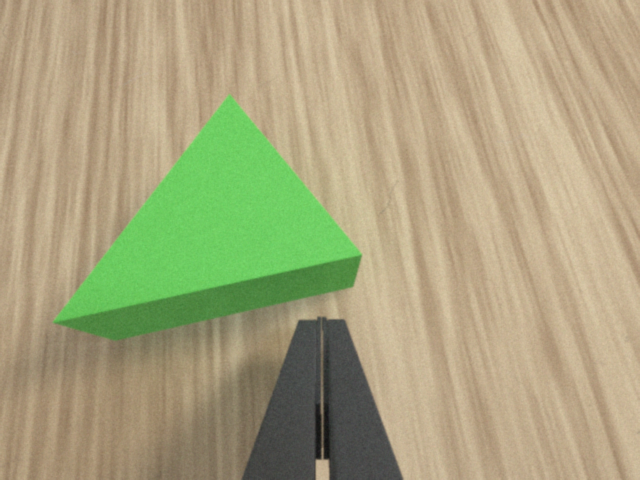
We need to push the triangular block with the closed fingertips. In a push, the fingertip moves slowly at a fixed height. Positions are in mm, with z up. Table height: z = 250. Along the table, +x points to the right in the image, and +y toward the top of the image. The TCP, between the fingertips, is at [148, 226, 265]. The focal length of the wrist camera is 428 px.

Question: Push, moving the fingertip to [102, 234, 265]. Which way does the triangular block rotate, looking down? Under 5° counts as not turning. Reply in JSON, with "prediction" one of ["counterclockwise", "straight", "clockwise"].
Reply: {"prediction": "clockwise"}
